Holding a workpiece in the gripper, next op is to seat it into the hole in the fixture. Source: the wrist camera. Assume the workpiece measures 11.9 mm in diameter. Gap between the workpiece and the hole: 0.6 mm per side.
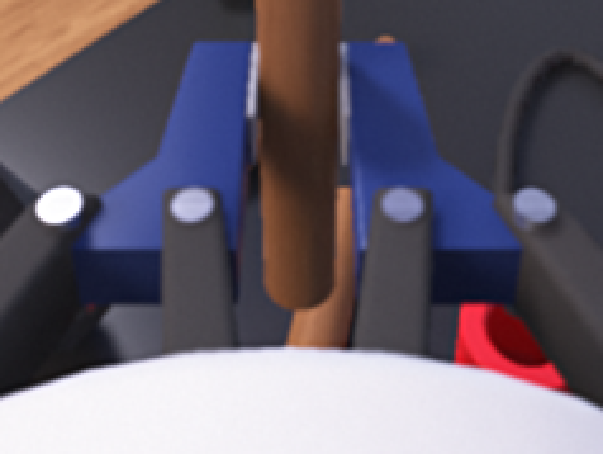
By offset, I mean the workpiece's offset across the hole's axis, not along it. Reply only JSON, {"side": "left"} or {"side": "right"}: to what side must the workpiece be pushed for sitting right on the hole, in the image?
{"side": "right"}
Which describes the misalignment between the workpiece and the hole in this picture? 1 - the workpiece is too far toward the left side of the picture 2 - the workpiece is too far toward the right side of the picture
1
